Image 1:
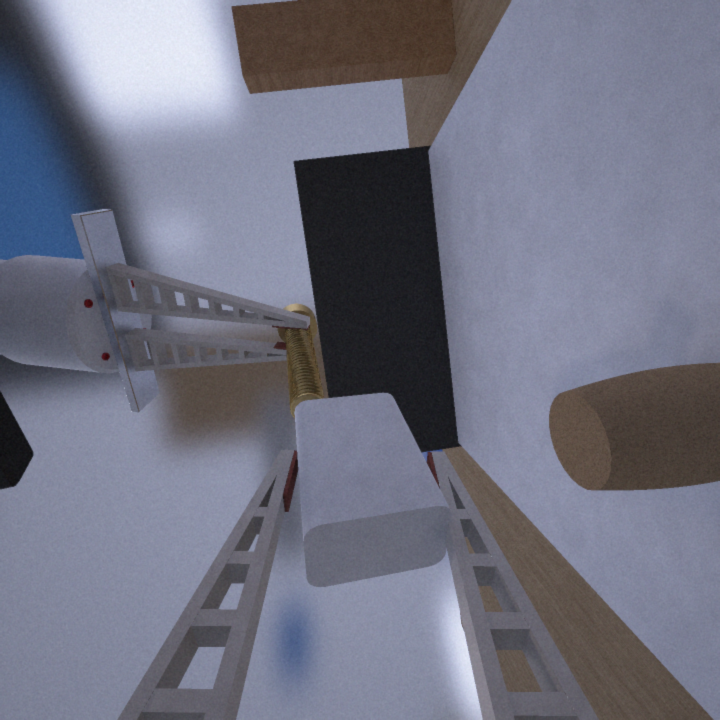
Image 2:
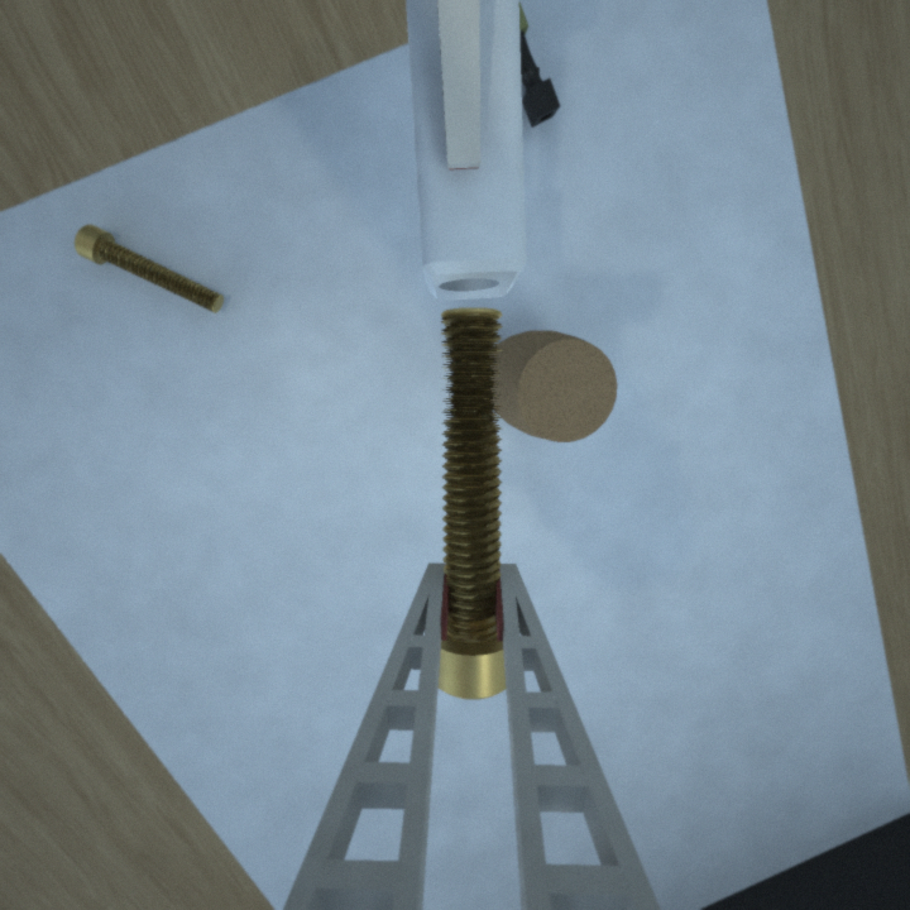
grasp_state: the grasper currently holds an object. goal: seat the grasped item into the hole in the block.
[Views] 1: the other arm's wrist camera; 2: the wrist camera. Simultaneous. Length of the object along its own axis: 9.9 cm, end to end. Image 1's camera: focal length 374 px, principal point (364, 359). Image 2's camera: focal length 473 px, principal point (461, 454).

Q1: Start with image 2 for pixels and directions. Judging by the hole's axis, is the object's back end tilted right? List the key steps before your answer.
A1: Leading end at (471, 312)
50 mm back along its center line: (471, 505)
If it were straight, that would be at (480, 505)
The difference has a component of 8.3 px left
At about 3.74 px/mm, that's 8.3 / 3.74 = 2.2 mm
Its back end leans asin(2.2 / 50) = 3° that way, so its leading end points right
Answer: No
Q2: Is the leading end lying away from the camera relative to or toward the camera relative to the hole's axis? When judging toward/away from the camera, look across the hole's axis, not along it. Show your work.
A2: Image 2: leading end at (471, 312), hole at (469, 285)
Image 1: leading end at (308, 409), hole at (336, 418)
Let g be the gap along the axis, d the offset away from image 2's camera, and s the offset to the right in image 2
s ≈ 0.3 mm
In image 2 it looks 6.4 mm out along the axis: 0.98 g + 0.19 d = 6.4
In image 1 it looks -11.1 mm across the axis (right is positive): 0.98 d - 0.2 s = -11.1
Solving: g = 8.7 mm, d = -11.3 mm
Answer: Toward
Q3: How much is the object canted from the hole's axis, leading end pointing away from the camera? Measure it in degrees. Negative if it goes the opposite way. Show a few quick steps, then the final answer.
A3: If it were straight, the object would be seen about 82° from end-on
It's seen about 82° from end-on
Its back end leans 82 - 82 = 0°
Answer: 0
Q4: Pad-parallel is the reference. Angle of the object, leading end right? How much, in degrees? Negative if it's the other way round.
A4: 0
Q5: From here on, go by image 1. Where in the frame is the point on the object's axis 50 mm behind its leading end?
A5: (301, 355)
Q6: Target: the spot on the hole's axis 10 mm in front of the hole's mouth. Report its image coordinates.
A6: (333, 405)
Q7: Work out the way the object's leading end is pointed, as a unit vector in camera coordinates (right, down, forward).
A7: [0.21, 0.48, -0.85]
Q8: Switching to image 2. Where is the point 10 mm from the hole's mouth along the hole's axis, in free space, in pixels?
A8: (470, 323)
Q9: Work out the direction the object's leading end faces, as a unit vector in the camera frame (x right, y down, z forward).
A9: [-0.01, -0.99, -0.15]
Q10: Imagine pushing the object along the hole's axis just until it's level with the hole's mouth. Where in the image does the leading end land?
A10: (469, 276)
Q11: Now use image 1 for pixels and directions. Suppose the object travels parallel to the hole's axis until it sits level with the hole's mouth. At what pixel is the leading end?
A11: (309, 420)
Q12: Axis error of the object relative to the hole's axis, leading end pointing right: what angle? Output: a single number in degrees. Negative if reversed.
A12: 0
